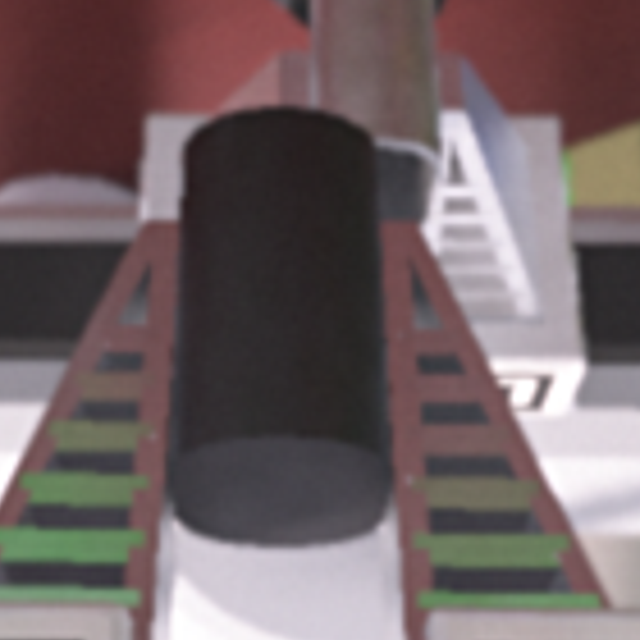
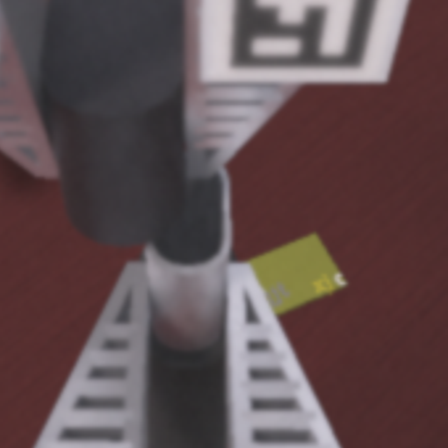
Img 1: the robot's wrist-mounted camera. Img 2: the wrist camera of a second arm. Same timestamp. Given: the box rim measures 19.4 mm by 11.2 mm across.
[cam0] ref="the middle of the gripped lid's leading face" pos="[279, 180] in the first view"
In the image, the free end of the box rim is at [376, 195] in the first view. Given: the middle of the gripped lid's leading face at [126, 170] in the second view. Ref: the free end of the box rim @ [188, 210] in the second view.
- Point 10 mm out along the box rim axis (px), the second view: [188, 167]
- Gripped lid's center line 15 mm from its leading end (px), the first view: [280, 346]

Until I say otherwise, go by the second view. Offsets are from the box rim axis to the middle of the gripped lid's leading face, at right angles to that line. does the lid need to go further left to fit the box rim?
no

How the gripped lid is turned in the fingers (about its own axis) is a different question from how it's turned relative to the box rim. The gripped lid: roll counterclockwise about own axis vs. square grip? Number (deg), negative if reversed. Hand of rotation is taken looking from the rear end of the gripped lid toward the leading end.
0
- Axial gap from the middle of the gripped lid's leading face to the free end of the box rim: 1.6 mm
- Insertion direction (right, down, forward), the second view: [0.01, 0.60, 0.80]

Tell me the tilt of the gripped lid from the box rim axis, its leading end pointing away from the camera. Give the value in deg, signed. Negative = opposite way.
-1

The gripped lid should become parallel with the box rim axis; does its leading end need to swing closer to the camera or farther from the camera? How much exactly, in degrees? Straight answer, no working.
1° farther

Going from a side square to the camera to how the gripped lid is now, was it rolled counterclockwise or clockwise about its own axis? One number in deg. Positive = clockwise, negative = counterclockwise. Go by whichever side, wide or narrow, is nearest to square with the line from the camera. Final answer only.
6
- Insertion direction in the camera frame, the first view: [0.01, -0.82, 0.58]
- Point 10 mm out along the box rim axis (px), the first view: [380, 300]
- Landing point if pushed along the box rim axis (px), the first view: [279, 164]

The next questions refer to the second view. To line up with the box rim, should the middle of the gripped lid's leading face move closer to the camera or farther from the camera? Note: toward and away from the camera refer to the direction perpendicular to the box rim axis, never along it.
Closer

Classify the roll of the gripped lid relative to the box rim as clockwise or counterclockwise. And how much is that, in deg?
0°
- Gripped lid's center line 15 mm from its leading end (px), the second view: [120, 100]
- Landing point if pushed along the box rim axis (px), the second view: [126, 176]
